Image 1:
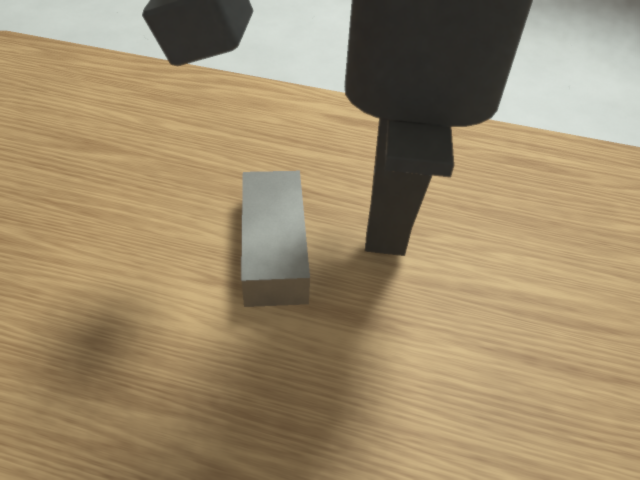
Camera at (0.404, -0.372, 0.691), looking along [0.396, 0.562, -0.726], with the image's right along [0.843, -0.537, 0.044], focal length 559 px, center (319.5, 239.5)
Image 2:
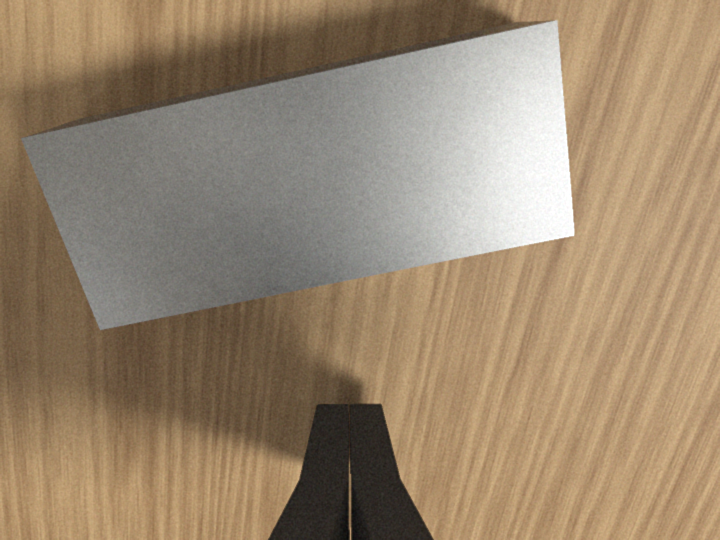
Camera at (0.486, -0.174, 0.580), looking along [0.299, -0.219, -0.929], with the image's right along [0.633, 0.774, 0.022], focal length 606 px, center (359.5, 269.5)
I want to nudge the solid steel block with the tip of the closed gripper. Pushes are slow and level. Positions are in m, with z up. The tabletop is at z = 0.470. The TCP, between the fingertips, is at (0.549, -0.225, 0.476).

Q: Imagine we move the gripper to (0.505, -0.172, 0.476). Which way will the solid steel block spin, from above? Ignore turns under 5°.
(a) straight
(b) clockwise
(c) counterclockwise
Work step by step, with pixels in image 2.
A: The push goes from (349, 447) to (425, 115).
In image 2, it goes mostly up.
The center of mass is at (312, 173). Projected to the push's height, it's at (313, 167).
The push's line passes right of the center of mass.
Pushing up, right of the center of mass, turns it counterclockwise.
Answer: c
